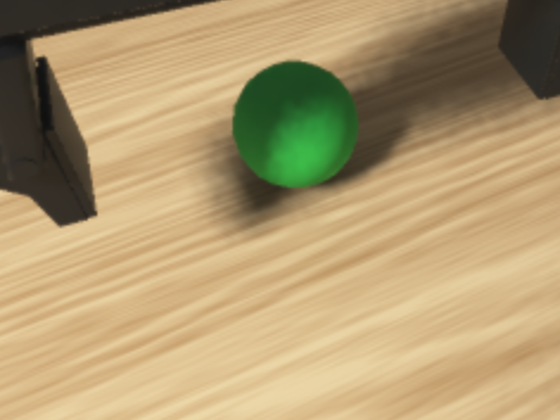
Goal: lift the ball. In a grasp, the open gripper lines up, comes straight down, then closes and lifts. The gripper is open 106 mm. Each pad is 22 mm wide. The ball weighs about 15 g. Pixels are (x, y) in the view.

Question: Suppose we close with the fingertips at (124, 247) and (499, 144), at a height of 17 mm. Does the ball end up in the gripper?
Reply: No
